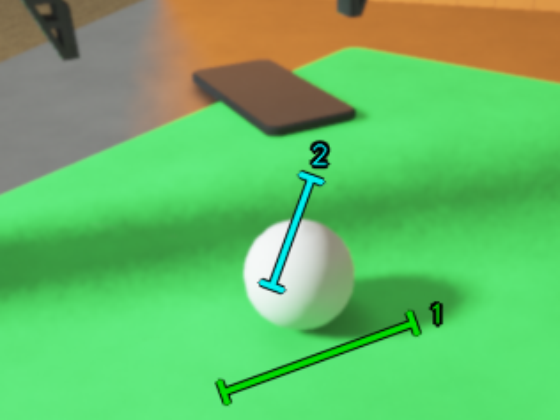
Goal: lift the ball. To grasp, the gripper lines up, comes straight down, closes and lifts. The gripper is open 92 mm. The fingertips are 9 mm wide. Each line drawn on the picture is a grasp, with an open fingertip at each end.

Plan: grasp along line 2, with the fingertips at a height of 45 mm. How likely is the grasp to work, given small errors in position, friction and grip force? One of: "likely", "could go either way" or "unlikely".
unlikely
